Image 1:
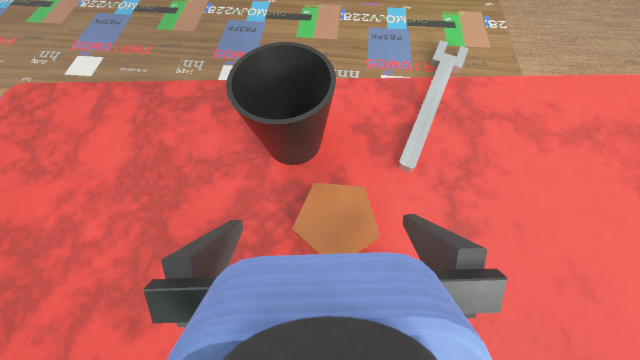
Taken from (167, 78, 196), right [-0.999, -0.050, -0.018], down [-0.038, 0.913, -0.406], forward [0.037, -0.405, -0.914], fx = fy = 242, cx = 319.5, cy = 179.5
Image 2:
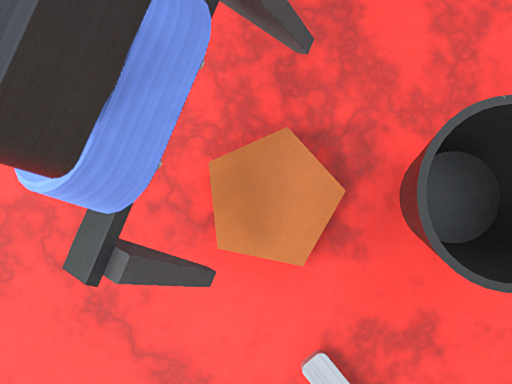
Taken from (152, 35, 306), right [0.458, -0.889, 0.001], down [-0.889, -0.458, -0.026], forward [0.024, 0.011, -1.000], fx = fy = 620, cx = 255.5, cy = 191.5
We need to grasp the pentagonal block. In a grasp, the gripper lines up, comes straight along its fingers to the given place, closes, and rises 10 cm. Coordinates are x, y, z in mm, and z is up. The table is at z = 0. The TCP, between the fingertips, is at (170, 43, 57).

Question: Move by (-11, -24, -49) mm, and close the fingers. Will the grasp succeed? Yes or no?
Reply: Yes

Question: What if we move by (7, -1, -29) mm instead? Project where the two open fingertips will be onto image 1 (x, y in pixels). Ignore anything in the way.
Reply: (246, 232) and (380, 228)

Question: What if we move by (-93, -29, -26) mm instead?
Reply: (387, 199) and (518, 195)

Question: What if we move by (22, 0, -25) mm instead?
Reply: (221, 232) and (358, 227)

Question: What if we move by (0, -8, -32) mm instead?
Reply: (258, 224) and (388, 220)

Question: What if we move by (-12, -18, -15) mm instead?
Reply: (272, 205) and (412, 200)

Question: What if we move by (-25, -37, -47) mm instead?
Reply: (298, 195) and (412, 191)

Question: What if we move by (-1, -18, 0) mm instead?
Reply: (249, 196) and (401, 191)
